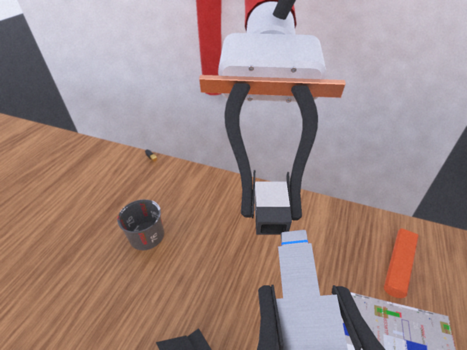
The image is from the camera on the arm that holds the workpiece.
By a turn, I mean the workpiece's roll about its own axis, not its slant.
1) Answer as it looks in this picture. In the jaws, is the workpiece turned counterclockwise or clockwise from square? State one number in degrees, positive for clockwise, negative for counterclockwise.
-15
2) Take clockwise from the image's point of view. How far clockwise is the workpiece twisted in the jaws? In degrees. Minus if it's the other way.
-15
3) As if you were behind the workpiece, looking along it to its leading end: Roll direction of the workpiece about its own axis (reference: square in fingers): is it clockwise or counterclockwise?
counterclockwise
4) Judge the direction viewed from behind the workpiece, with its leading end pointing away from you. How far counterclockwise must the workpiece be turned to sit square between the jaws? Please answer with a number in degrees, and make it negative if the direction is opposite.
-15
